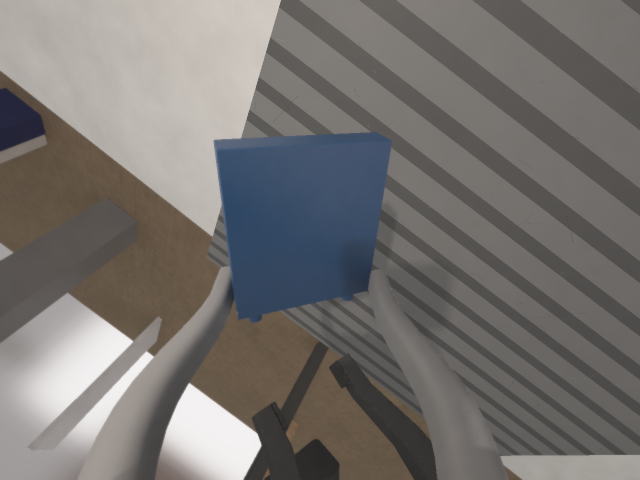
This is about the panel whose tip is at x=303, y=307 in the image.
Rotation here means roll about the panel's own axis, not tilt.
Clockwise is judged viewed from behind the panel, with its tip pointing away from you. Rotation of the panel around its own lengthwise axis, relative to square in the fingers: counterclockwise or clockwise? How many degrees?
18.7° counterclockwise
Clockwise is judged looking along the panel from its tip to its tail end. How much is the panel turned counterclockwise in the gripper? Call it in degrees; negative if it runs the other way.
-18.7
